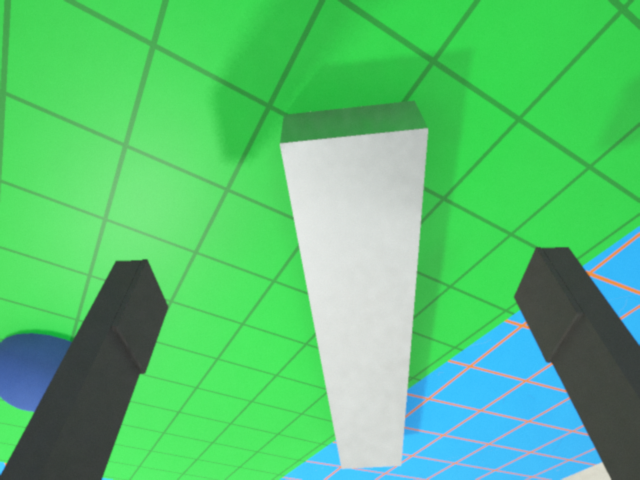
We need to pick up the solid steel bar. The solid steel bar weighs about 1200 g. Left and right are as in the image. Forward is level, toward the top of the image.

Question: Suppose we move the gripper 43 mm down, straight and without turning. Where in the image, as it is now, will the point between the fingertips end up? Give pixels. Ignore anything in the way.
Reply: (334, 190)

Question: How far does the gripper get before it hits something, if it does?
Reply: About 38 mm
